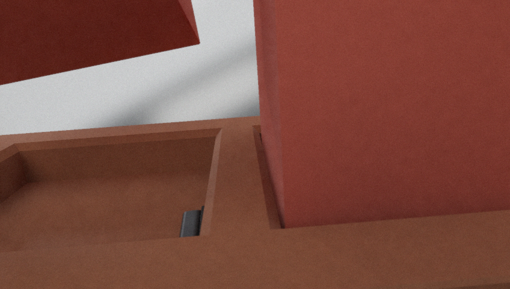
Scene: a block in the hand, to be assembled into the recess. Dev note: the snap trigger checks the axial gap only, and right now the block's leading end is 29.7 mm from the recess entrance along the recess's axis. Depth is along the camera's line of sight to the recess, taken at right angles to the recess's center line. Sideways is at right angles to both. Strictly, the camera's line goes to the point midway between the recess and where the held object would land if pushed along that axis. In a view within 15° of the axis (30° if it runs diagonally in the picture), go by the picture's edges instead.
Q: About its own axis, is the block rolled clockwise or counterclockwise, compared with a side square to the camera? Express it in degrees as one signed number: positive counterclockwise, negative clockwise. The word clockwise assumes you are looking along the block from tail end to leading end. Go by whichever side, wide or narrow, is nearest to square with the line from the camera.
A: -26
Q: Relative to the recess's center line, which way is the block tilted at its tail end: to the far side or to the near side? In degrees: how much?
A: Far side, 18 degrees
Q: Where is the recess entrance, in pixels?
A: [79, 173]
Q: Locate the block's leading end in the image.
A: [37, 38]
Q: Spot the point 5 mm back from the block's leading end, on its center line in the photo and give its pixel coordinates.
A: [32, 12]
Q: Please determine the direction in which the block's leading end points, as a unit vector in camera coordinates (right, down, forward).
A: [0.20, 0.98, 0.02]
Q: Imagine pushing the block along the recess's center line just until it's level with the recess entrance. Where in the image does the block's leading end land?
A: [69, 178]
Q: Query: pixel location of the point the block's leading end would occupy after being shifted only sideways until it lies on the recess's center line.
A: [49, 37]
